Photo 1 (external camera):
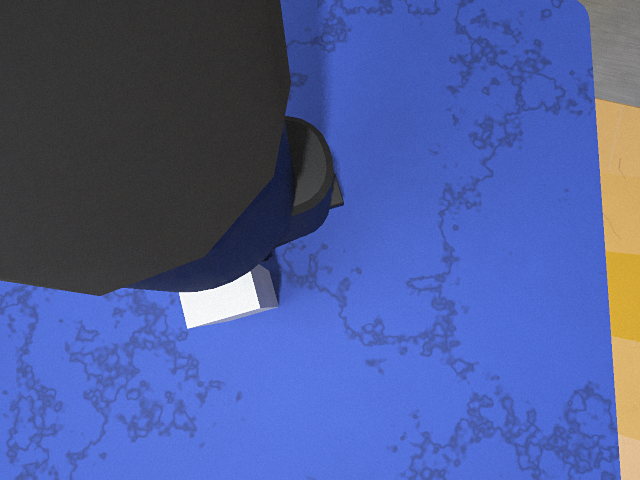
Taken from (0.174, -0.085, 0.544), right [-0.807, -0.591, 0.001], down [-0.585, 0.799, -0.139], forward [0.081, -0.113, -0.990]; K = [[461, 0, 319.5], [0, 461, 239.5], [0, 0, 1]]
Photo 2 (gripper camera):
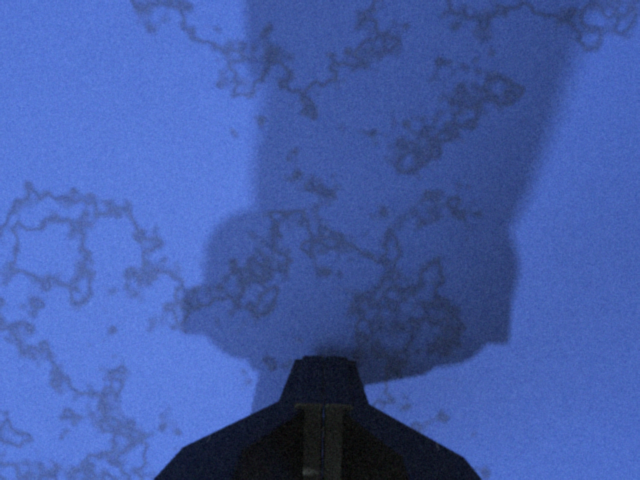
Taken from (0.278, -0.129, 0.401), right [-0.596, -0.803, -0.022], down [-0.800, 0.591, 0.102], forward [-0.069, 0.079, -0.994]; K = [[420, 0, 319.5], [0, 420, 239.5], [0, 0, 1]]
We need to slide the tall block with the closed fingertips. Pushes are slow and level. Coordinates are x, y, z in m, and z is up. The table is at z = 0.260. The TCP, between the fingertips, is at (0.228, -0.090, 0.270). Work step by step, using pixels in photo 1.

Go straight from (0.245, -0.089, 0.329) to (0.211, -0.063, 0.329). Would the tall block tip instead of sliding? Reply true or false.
Center of mass: (236, 294)
Path: (206, 208) to (227, 294)
The push is 0.069 m up, and the edge of the base is 0.011 m past the center of mass.
Tipping takes table friction over about 0.2, and most tables have more.
Answer: true
